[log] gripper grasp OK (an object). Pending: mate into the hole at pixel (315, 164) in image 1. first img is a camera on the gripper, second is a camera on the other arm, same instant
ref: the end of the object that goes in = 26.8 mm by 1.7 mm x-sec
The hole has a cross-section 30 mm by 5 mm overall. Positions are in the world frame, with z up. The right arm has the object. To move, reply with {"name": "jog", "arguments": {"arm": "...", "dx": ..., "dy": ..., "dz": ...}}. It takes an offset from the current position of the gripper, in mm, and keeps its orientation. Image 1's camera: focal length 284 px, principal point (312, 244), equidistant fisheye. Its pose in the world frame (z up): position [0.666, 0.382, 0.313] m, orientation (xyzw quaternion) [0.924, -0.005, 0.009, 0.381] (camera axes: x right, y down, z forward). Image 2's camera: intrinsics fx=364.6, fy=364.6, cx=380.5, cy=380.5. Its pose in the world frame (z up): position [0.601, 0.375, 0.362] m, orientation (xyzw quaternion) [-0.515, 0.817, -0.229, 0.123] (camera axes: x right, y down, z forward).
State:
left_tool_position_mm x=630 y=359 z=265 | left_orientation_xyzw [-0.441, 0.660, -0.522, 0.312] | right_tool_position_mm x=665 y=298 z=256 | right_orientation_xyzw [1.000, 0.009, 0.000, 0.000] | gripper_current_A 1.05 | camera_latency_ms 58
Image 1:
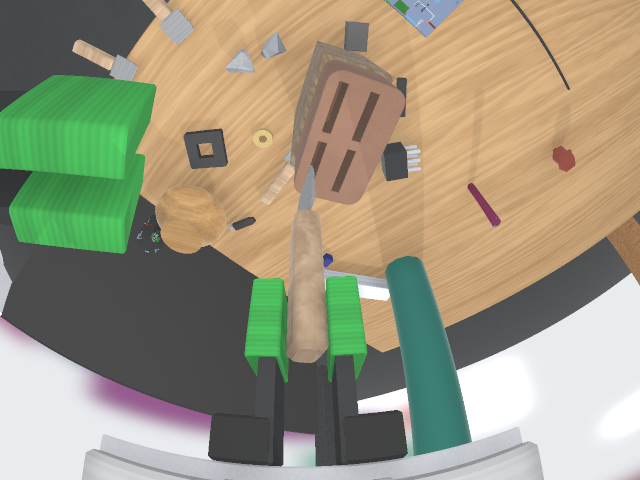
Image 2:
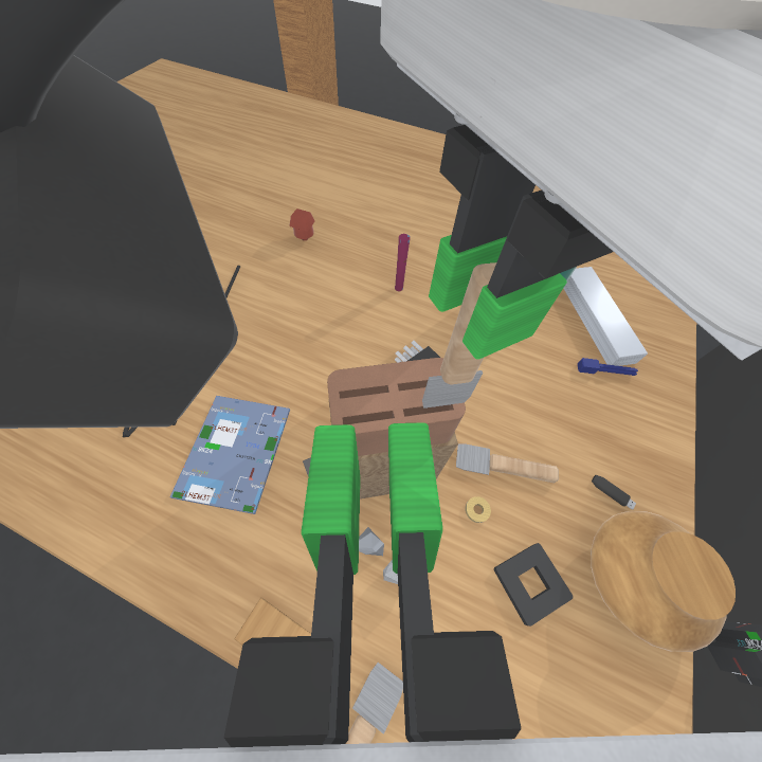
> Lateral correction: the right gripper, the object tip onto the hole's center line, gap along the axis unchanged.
{"name": "jog", "arguments": {"arm": "right", "dx": 6, "dy": 5, "dz": 0}}
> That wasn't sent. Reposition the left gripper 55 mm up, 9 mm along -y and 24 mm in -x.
{"name": "jog", "arguments": {"arm": "left", "dx": -24, "dy": -9, "dz": 55}}
